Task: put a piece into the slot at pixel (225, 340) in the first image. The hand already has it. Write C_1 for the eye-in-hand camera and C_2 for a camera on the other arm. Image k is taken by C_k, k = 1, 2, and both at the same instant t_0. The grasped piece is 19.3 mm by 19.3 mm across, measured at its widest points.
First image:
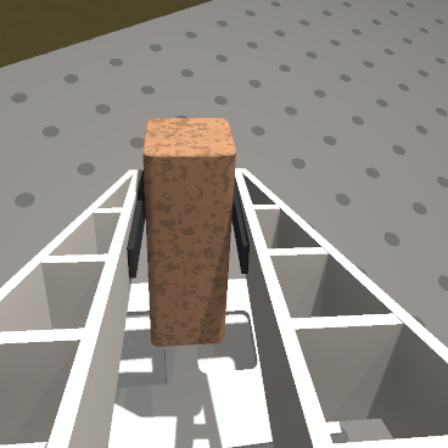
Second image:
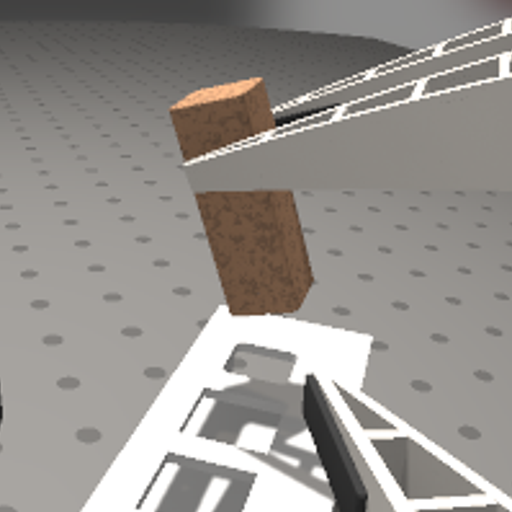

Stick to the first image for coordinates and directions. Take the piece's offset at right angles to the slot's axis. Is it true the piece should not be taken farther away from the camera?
No
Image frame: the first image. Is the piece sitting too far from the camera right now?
No
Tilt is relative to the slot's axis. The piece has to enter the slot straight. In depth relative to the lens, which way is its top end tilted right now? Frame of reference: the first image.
Away from the lens
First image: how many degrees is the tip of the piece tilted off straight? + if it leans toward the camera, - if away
+15.9°
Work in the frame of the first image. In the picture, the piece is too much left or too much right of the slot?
Too much left
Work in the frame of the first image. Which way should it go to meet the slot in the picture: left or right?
Right
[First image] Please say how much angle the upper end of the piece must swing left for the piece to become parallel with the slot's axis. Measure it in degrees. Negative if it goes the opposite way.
-13.1
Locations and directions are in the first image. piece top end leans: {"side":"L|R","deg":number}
{"side":"L","deg":13.1}
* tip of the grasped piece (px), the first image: [187, 317]
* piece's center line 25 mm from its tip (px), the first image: [187, 245]
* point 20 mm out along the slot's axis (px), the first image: [237, 315]
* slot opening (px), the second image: [261, 362]
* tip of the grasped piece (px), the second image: [273, 297]
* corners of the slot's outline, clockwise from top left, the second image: [237, 341], [299, 354], [286, 385], [220, 371]
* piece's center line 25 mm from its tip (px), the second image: [249, 210]
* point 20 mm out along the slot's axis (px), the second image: [269, 302]
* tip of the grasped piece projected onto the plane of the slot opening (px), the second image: [260, 392]
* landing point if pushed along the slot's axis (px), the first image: [176, 355]
